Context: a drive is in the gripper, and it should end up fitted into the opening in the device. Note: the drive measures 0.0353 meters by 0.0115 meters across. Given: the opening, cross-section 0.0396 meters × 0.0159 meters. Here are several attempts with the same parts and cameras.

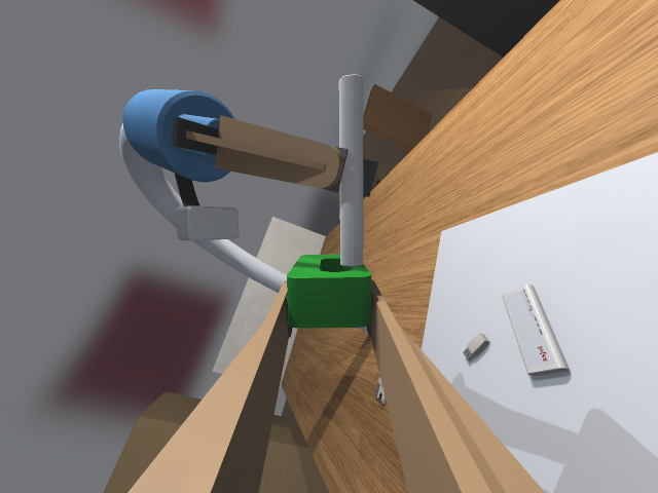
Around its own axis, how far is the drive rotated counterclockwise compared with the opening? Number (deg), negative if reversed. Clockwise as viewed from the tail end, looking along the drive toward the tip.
-8.6
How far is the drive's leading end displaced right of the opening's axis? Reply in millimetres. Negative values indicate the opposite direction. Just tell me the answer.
10
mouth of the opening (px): x=335, y=264
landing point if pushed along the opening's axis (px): x=352, y=261

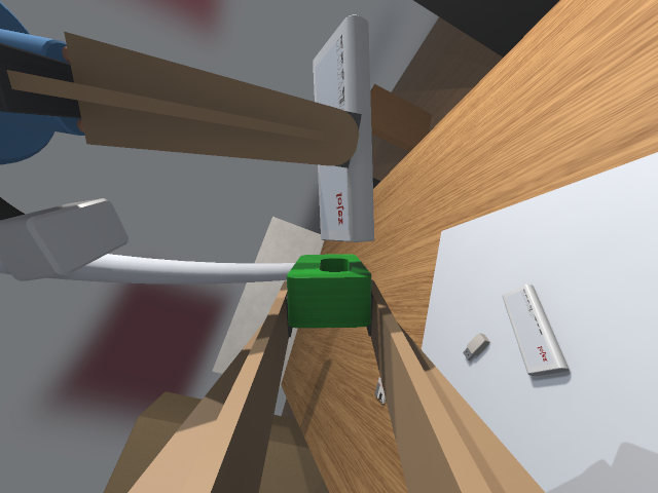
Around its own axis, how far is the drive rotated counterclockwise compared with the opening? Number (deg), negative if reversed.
30.0
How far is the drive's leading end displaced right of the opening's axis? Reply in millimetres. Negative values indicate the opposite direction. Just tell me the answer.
5
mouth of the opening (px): x=335, y=264
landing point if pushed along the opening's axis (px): x=345, y=267

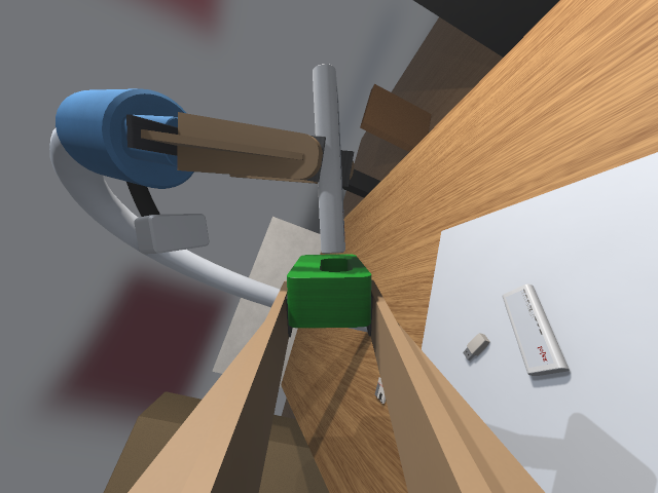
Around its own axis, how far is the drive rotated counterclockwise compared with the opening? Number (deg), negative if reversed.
-5.4
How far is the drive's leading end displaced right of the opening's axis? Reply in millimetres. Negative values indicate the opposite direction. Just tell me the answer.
0
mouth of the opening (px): x=335, y=264
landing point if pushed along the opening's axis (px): x=334, y=262

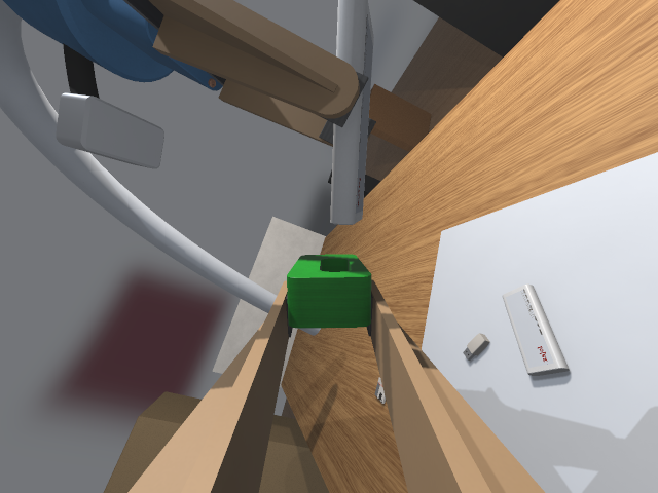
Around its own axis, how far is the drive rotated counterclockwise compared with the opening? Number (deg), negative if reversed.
-16.1
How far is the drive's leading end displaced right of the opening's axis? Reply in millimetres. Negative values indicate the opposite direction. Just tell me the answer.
7
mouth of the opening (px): x=335, y=264
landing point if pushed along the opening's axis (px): x=347, y=264

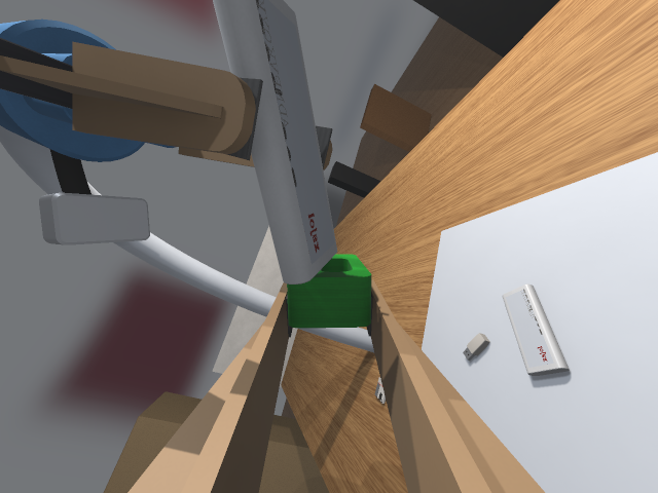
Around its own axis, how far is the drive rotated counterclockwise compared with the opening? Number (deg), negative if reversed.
-22.8
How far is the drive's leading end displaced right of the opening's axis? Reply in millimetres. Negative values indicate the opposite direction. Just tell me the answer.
-10
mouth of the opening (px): x=335, y=264
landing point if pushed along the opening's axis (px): x=313, y=277

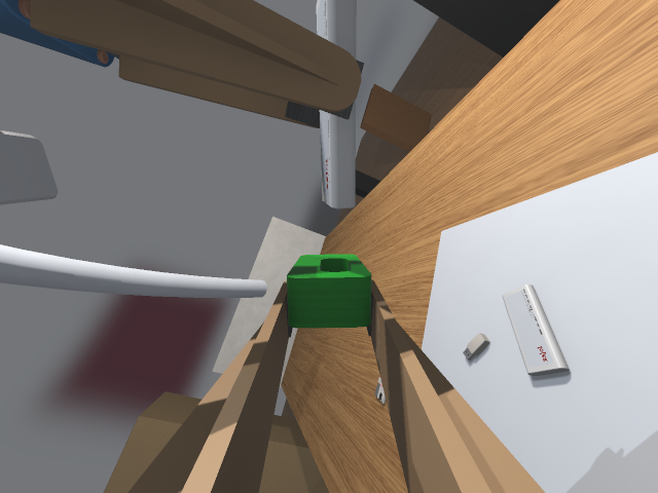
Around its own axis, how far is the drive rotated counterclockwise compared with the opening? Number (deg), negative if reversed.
9.5
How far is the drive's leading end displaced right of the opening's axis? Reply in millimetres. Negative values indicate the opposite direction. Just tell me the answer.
1
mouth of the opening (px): x=335, y=264
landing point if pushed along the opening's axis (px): x=337, y=263

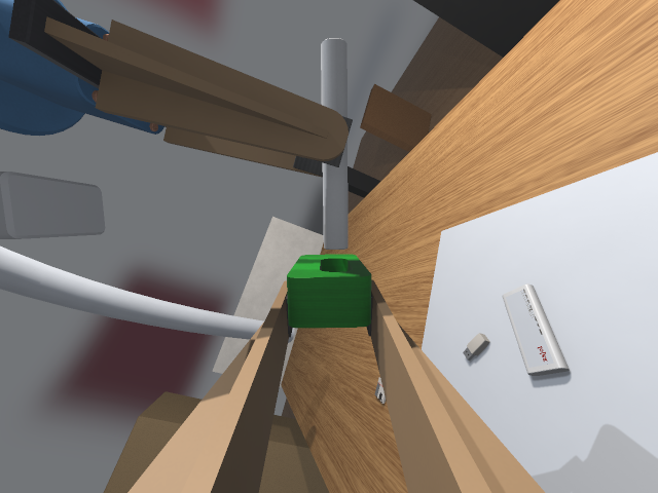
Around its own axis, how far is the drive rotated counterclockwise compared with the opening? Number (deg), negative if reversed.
0.0
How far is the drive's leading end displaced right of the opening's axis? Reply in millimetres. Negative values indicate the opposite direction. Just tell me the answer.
0
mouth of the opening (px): x=335, y=264
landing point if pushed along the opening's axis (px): x=335, y=264

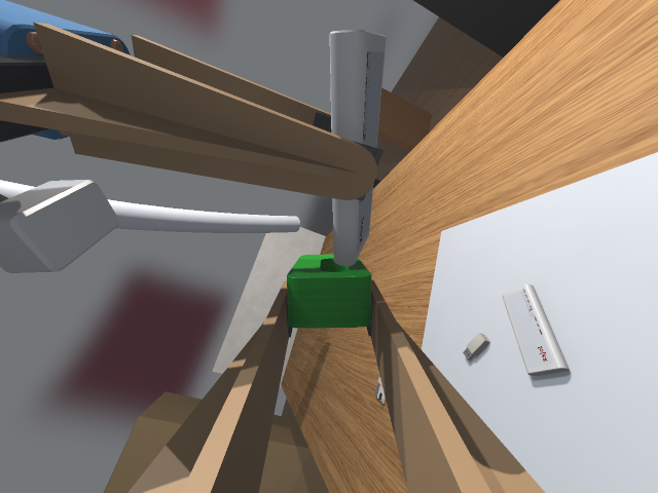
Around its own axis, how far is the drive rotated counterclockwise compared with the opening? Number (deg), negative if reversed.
-23.4
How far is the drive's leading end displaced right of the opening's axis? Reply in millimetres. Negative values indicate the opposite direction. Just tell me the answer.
9
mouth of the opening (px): x=335, y=264
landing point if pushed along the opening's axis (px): x=352, y=261
